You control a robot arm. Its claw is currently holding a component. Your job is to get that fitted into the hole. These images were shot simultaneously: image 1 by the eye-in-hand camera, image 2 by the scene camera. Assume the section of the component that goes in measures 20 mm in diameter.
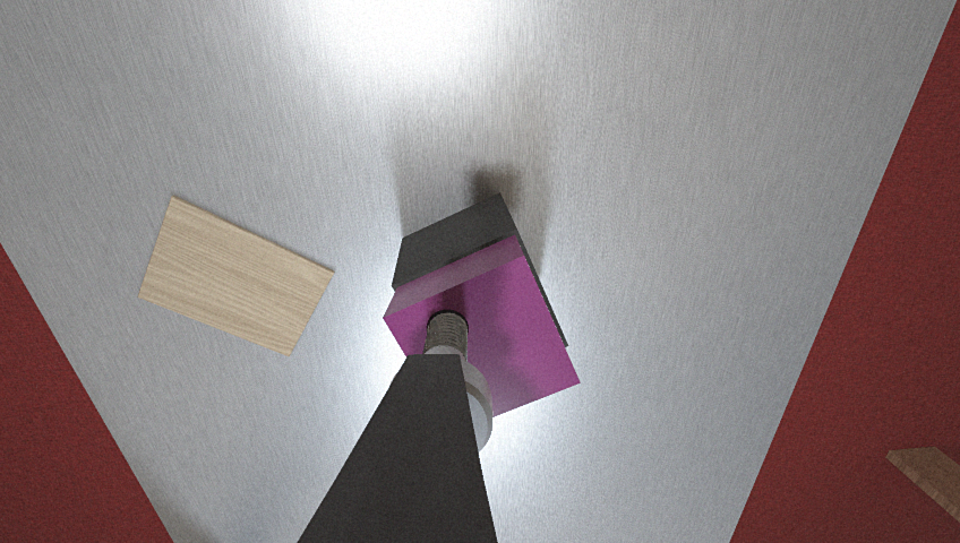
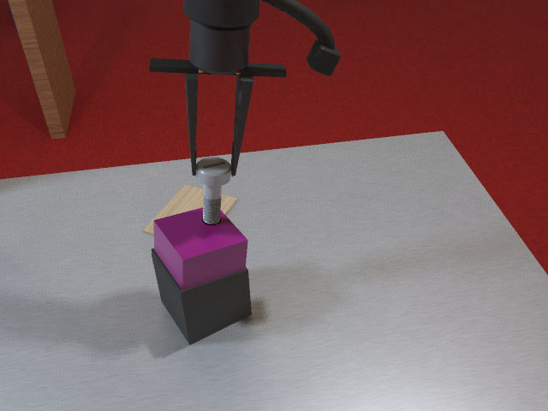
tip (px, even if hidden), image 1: (447, 330)
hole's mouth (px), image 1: (447, 328)
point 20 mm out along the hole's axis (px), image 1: (445, 348)
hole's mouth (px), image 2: (211, 220)
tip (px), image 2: (211, 219)
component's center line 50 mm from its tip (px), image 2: (213, 181)
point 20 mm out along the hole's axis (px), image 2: (212, 205)
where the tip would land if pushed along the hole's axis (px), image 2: (211, 220)
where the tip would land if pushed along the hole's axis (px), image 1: (448, 329)
